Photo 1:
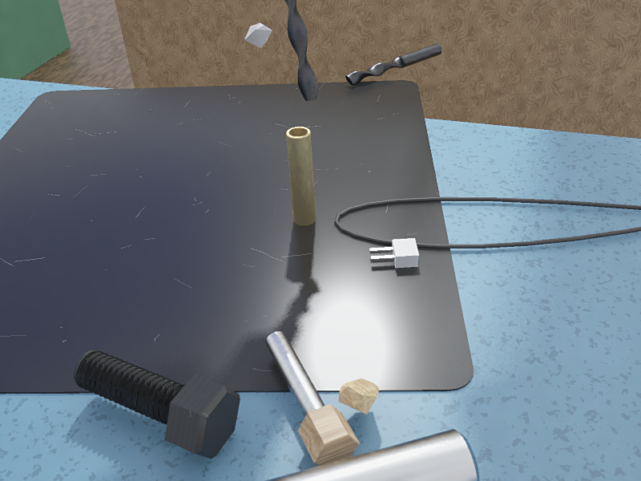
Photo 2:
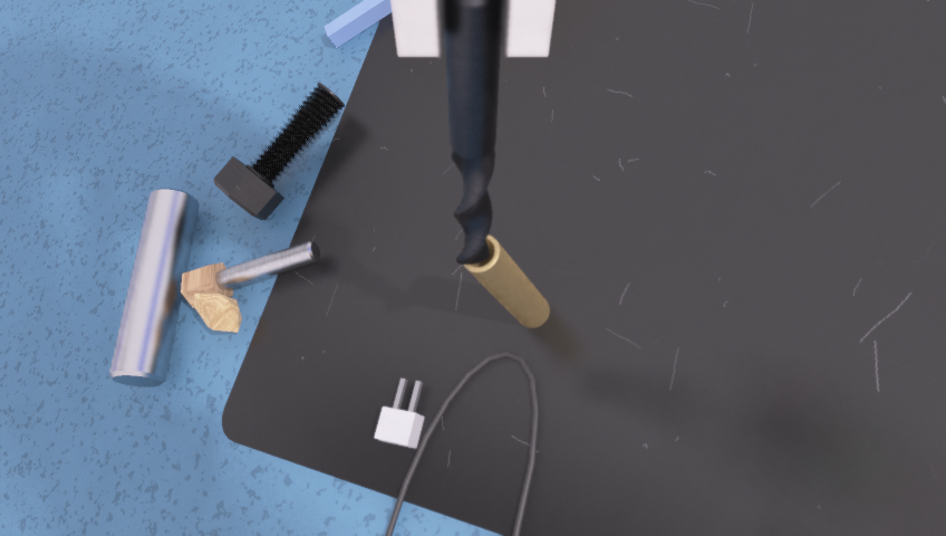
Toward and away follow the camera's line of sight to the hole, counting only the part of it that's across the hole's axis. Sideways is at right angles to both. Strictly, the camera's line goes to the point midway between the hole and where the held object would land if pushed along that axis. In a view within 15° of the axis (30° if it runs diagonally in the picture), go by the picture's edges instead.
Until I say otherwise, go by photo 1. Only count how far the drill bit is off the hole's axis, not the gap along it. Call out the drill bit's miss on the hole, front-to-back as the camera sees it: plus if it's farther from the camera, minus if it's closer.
+6.8 mm
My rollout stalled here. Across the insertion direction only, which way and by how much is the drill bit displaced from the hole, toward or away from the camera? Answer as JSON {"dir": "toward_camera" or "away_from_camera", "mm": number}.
{"dir": "away_from_camera", "mm": 6.8}
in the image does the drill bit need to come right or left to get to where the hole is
left
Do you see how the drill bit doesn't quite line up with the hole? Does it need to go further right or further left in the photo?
It needs to go further left.
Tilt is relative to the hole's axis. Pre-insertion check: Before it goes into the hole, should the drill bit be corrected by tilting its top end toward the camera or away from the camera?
Its top end should be tilted 21° toward the camera.
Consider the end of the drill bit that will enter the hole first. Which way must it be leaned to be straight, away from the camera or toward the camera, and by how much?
Away from the camera, 21°
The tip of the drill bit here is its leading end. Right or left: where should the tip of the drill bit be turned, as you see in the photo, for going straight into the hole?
left
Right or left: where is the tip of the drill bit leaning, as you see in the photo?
right
